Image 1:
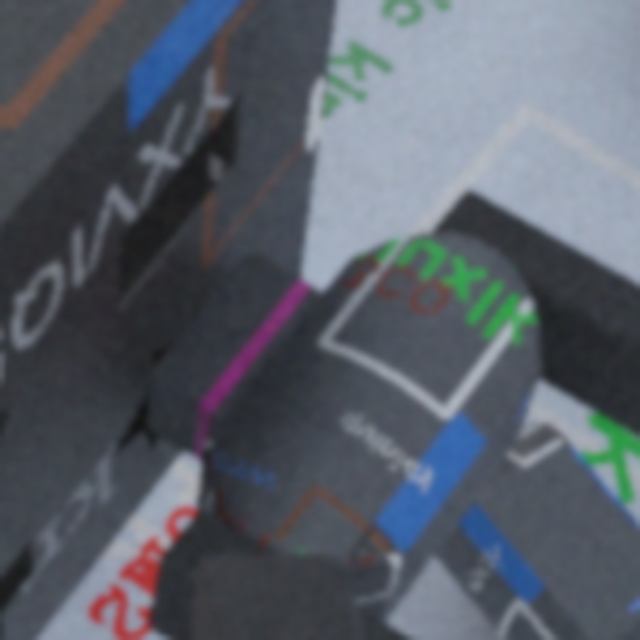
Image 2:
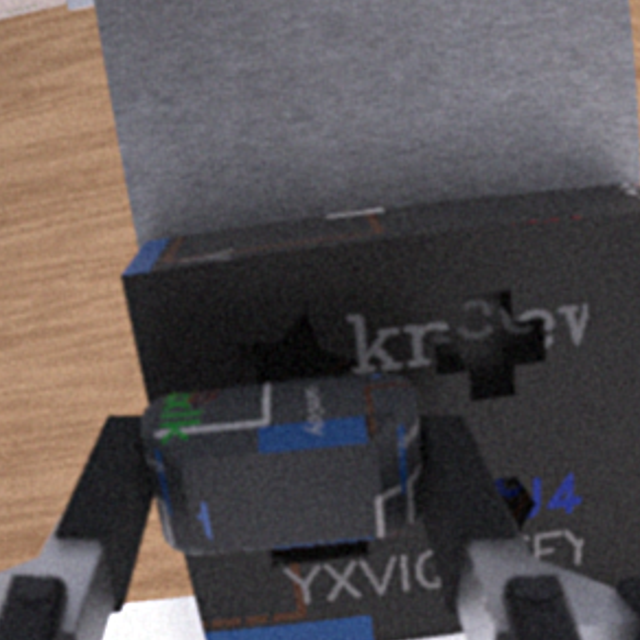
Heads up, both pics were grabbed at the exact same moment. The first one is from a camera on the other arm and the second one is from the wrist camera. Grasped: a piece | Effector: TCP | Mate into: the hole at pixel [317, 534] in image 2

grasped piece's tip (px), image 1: (197, 338)
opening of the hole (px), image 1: (180, 202)
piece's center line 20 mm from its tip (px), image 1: (358, 436)
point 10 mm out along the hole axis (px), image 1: (268, 254)
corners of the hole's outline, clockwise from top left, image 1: (240, 96), (234, 168), (121, 307), (122, 239)
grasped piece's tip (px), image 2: (284, 408)
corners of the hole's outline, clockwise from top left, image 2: (264, 514), (363, 501), (369, 553), (273, 565)
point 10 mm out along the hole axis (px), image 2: (319, 563)
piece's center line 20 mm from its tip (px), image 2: (284, 460)
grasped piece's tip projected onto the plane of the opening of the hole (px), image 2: (284, 406)
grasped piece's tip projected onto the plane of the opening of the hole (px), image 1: (187, 332)

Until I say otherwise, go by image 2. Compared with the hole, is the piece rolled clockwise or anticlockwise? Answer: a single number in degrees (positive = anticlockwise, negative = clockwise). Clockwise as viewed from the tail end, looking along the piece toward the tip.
-2

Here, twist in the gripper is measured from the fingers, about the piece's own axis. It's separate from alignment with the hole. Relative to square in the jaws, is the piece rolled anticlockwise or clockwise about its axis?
anticlockwise

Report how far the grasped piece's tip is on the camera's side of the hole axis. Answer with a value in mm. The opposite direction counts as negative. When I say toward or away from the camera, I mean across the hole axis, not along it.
27.9

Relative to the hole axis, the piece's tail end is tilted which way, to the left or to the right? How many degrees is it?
0°

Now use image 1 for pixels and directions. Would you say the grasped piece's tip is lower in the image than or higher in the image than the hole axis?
lower

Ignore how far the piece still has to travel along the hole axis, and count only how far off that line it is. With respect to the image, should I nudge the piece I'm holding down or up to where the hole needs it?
up
